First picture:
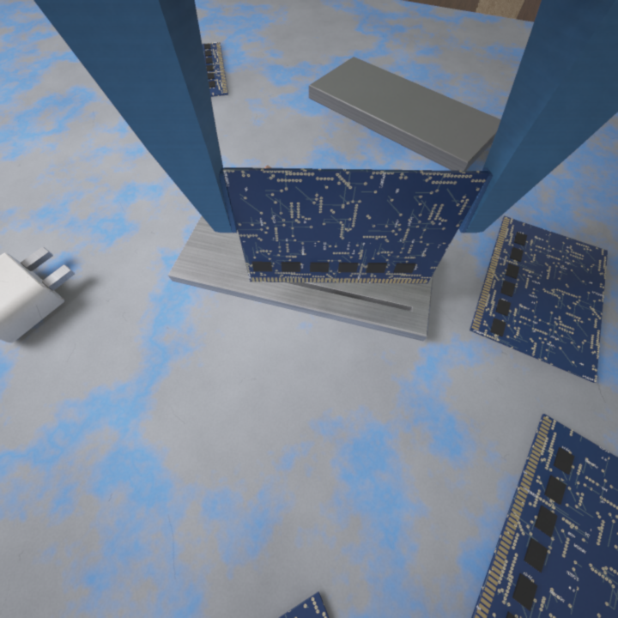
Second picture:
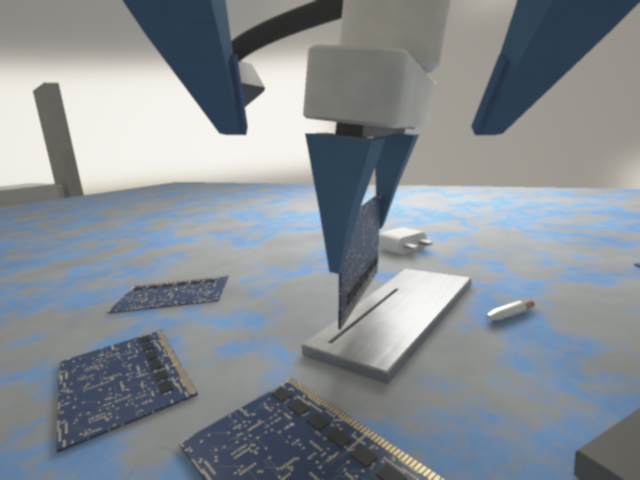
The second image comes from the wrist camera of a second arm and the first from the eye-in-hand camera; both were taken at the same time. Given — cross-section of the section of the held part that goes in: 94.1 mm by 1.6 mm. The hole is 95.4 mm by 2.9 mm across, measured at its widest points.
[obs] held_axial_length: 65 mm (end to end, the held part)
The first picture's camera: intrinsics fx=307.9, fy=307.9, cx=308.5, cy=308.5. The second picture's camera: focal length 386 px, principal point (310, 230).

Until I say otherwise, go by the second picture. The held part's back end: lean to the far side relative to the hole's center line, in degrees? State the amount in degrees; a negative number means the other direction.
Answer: -2.4
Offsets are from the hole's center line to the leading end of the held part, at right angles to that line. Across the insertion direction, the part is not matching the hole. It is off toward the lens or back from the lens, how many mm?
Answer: Toward the lens, 3.8 mm.
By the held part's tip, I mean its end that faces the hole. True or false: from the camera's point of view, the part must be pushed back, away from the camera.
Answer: True
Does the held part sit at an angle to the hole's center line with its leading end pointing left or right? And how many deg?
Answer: left, 5.0°
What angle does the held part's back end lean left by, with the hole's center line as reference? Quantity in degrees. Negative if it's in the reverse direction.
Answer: -5.0
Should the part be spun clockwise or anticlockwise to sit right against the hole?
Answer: clockwise
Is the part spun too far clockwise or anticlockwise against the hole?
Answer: anticlockwise
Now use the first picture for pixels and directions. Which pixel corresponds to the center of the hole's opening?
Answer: (328, 289)
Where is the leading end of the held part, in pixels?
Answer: (339, 281)
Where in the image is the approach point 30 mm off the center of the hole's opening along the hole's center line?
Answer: (331, 258)
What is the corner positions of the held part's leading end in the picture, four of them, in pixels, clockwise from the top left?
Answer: (254, 279), (422, 281), (423, 283), (254, 282)
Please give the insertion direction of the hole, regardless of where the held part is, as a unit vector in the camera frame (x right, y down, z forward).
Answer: [0.00, 0.45, 0.89]
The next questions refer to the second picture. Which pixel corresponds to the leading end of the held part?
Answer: (360, 296)
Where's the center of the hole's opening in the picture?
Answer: (367, 312)
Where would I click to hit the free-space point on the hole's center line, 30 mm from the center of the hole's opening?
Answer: (365, 271)
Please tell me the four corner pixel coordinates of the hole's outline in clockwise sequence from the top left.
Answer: (328, 341), (395, 288), (398, 289), (332, 342)
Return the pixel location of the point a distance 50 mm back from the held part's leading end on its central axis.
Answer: (362, 226)
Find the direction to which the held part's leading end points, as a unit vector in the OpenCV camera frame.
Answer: [0.01, 0.96, 0.28]
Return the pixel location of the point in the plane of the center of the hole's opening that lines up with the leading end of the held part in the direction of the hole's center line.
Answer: (362, 314)
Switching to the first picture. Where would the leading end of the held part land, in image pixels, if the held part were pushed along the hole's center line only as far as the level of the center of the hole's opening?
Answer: (337, 294)
